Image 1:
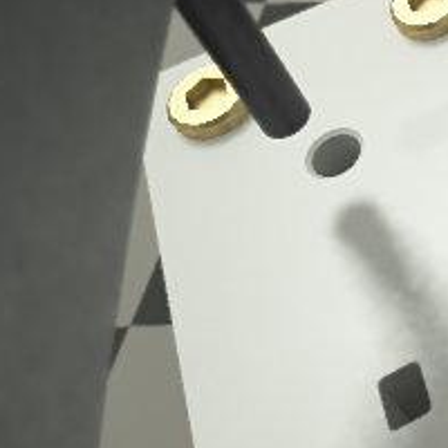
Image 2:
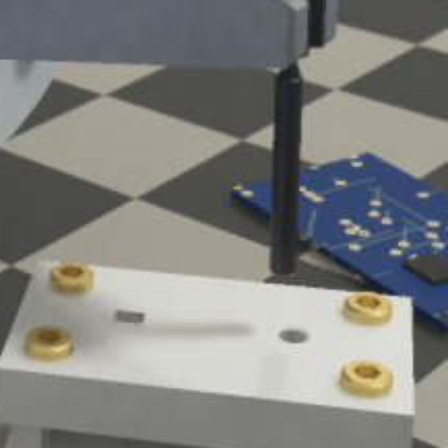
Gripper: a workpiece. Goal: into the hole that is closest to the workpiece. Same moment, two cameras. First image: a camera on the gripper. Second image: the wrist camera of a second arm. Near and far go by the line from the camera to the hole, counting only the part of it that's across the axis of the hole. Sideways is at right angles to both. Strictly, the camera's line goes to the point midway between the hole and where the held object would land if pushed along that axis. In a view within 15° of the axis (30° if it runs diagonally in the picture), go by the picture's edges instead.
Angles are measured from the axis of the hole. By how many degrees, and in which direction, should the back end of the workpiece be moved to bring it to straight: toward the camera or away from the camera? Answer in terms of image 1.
2°, away from the camera
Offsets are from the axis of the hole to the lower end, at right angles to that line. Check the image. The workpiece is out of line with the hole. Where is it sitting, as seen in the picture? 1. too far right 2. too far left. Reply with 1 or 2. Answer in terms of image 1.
2
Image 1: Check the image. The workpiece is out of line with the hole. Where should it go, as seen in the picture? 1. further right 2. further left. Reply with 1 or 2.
1
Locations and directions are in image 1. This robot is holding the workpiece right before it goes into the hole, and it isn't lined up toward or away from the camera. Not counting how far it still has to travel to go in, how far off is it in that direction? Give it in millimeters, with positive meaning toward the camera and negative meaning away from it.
+1.5 mm
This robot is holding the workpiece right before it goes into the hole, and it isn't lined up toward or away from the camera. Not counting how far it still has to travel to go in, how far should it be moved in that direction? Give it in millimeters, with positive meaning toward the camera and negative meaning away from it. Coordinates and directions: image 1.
-1.5 mm
